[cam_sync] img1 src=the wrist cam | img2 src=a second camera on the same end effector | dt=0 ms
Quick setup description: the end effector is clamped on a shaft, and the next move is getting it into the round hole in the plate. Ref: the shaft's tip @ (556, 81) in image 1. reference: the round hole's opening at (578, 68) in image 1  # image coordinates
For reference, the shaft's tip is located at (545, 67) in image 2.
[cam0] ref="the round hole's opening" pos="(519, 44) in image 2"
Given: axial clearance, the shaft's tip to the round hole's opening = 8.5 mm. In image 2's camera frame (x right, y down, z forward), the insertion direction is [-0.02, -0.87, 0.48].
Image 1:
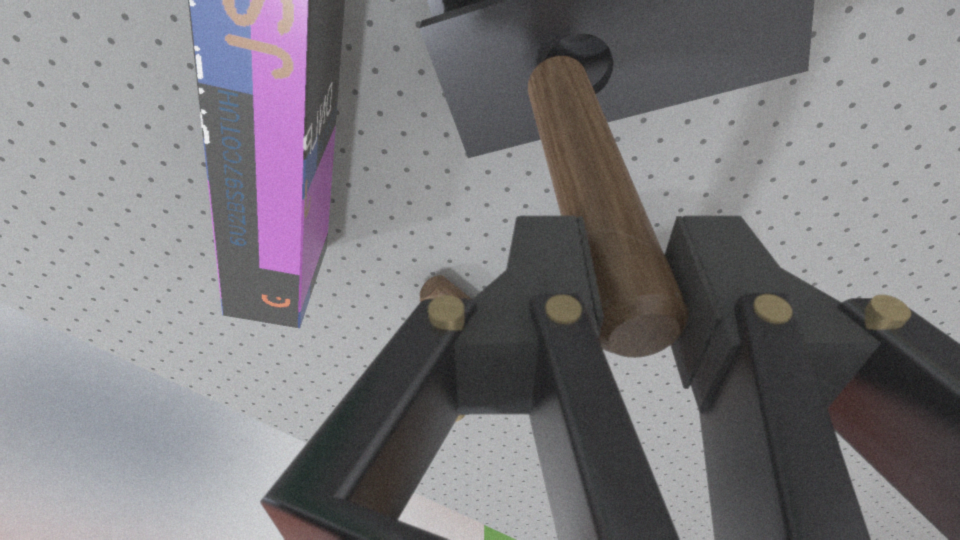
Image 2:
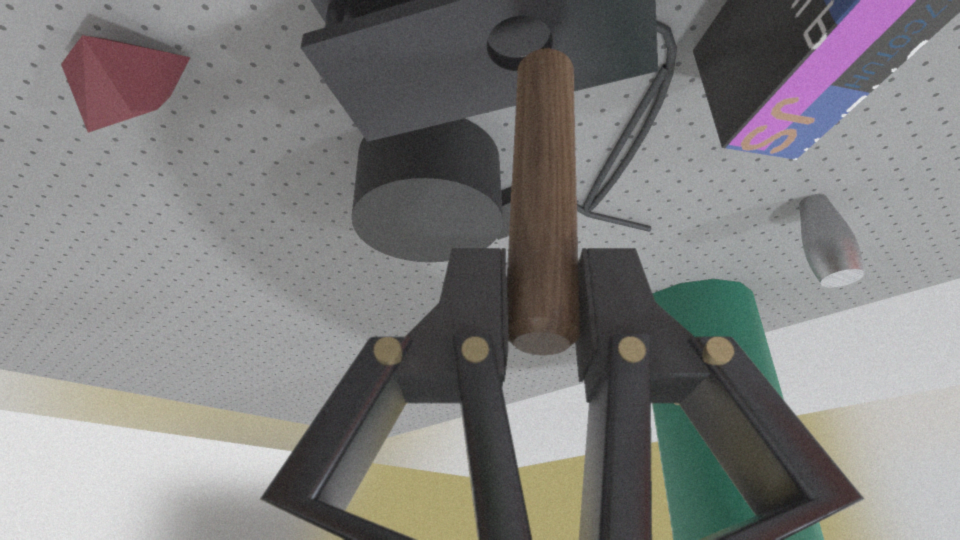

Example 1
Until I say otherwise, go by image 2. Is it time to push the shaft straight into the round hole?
Not yet. Tilt the shaft's tail end 5° right and 3° away from the camera, pivoting on its tip. Move the shaft 6.3 mm left and 1.5 mm towards the camera. Then guide it straight in.
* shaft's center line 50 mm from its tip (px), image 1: (599, 208)
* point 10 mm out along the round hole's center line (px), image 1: (582, 85)
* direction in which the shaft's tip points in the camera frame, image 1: [-0.07, -0.71, 0.70]
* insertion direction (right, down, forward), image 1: [0.02, -0.68, 0.73]
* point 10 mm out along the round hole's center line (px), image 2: (521, 70)
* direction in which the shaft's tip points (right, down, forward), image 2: [0.07, -0.85, 0.52]
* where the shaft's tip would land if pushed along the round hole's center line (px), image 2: (543, 45)
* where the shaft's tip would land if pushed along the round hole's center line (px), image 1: (553, 66)

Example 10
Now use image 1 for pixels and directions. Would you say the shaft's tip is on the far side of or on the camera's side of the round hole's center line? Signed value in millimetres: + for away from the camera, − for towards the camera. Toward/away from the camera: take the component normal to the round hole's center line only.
-2.4

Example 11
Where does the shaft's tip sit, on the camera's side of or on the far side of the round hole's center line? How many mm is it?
camera's side, 2.4 mm
